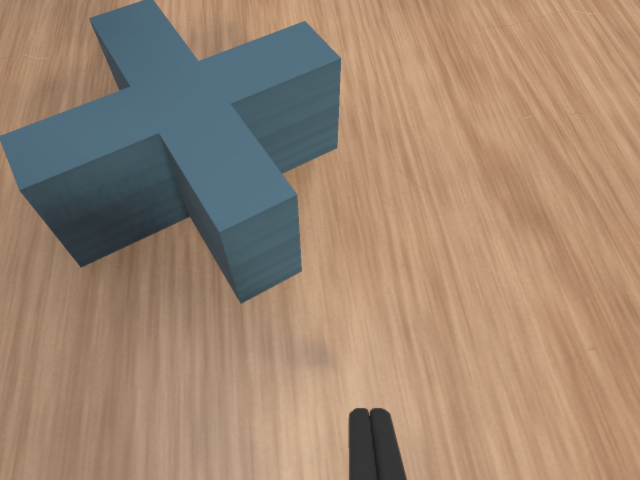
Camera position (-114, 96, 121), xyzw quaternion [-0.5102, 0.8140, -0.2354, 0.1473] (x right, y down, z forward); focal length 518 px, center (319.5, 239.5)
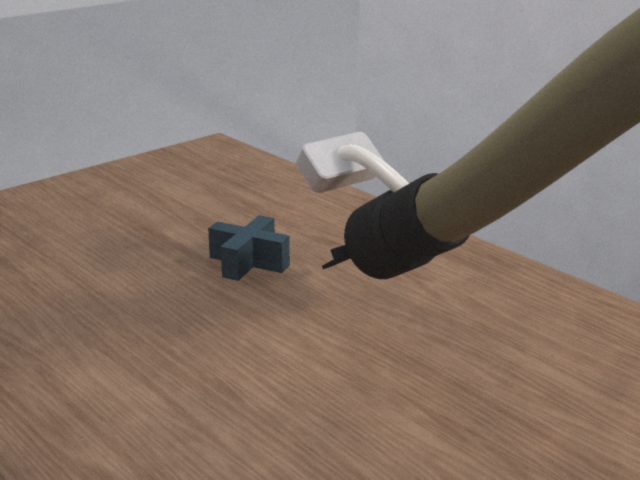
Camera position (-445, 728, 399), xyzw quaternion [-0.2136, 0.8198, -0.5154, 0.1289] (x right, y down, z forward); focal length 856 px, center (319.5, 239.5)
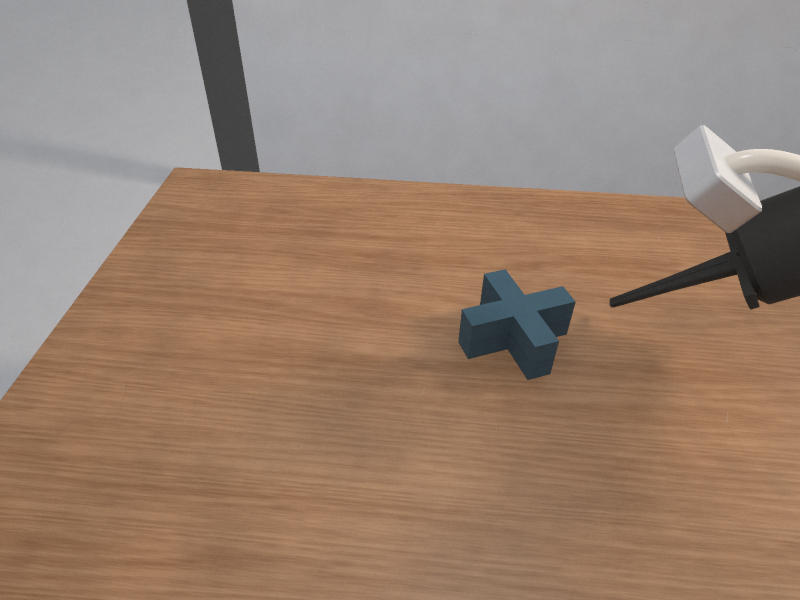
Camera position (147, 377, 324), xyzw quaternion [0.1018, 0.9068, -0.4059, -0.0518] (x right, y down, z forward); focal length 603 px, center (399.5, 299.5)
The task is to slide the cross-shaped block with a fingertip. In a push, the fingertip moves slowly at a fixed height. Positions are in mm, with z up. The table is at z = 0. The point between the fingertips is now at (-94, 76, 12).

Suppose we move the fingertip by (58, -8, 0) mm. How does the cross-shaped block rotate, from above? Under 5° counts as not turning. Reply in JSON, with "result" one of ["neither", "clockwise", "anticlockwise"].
{"result": "anticlockwise"}
